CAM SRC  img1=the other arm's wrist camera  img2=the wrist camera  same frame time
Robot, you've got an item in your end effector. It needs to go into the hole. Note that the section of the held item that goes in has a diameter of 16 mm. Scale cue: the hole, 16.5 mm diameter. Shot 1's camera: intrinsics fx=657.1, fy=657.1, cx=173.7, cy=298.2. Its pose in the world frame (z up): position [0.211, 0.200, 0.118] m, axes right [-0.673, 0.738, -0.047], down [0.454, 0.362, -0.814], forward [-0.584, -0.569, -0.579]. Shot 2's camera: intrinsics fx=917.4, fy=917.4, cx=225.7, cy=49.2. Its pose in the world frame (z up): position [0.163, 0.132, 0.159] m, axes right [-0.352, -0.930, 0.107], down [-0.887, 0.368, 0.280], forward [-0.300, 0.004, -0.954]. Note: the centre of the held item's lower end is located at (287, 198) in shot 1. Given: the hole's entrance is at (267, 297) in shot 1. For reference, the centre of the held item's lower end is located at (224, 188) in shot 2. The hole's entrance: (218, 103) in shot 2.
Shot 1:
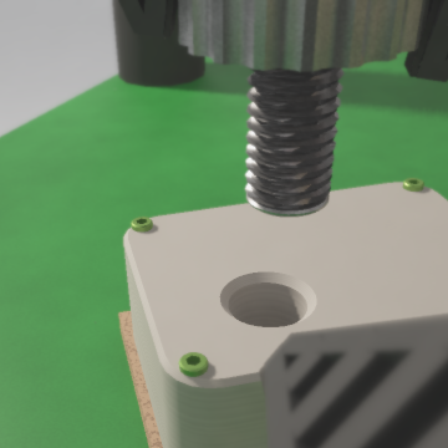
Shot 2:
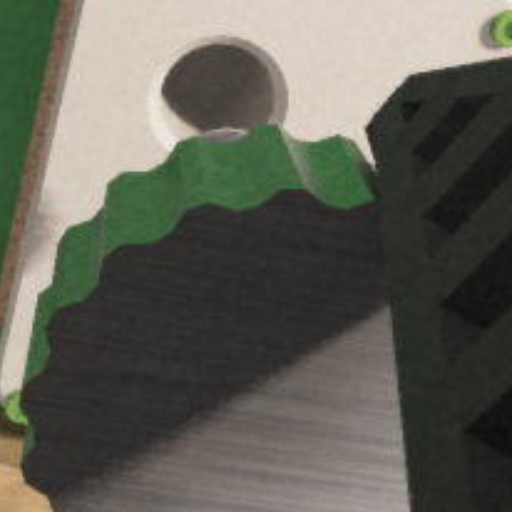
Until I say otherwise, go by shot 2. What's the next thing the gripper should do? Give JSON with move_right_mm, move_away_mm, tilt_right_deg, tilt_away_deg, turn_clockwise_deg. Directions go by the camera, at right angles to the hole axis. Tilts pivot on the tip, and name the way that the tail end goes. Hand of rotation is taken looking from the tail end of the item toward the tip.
{"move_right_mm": 2.1, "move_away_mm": -1.9, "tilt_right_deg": 0, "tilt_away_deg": 0, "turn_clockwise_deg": 0}
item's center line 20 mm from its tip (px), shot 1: (293, 92)
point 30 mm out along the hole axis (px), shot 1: (273, 163)
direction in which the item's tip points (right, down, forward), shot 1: [0.04, 0.81, 0.58]
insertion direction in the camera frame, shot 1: [0.05, 0.81, 0.58]
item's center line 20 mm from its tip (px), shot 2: (245, 275)
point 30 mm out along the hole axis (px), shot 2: (245, 195)
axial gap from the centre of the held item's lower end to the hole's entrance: 23.0 mm
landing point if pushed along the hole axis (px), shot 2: (207, 119)
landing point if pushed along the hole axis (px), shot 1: (281, 298)
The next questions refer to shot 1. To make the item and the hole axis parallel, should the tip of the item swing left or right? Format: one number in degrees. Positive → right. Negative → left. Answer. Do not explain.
0
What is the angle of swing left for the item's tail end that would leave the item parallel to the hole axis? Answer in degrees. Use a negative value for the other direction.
0
